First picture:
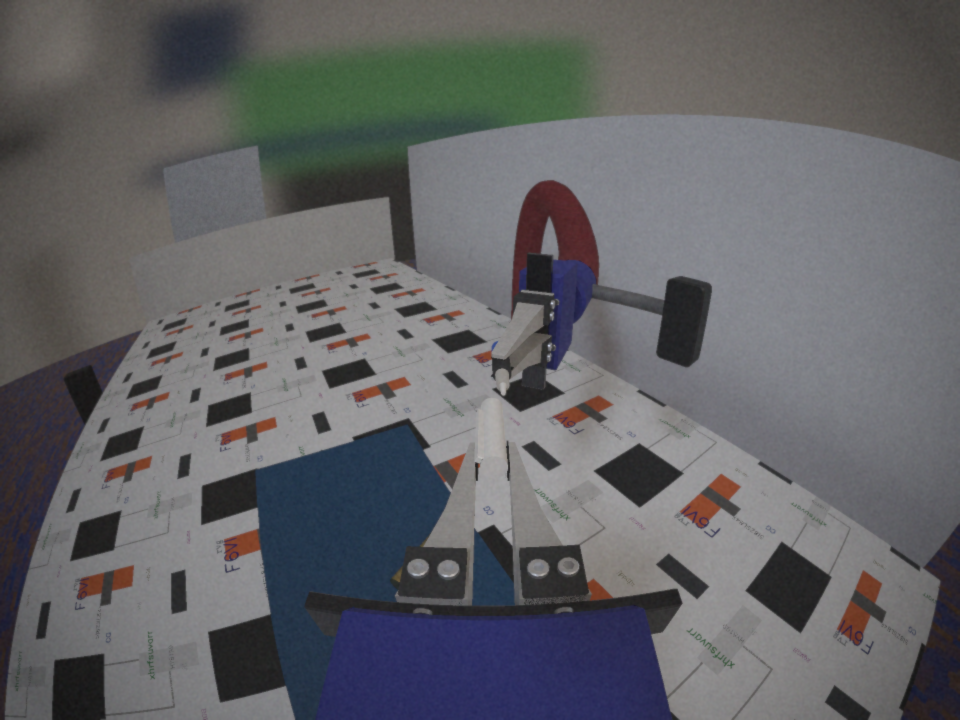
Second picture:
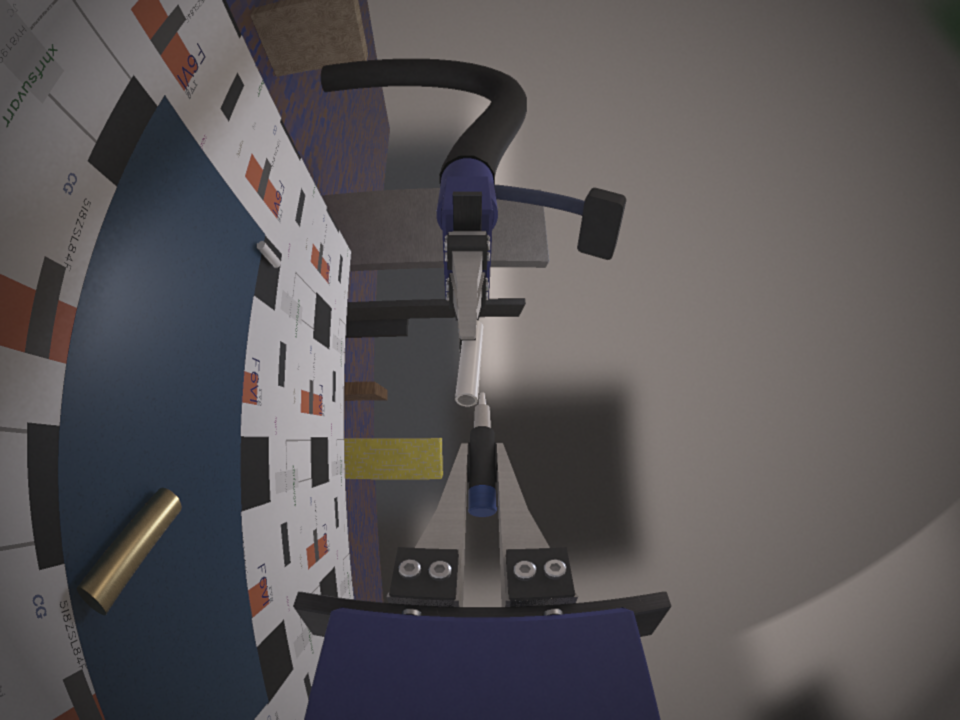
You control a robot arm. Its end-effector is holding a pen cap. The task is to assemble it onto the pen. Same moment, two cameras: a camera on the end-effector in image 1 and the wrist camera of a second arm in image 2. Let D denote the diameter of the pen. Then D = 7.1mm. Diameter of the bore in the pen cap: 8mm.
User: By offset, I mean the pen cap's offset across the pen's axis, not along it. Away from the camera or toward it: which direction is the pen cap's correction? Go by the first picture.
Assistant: Toward the camera.
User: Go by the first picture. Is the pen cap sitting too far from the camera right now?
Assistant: Yes
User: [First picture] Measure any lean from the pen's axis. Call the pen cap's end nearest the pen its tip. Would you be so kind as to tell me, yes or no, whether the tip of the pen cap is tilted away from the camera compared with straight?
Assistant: Yes
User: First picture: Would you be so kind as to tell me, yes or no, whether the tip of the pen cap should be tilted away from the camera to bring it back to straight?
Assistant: No
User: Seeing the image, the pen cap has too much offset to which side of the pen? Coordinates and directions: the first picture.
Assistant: The left
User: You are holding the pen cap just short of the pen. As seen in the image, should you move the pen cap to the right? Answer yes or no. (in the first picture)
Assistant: Yes
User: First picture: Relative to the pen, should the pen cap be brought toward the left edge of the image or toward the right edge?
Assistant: It should be brought toward the right edge.
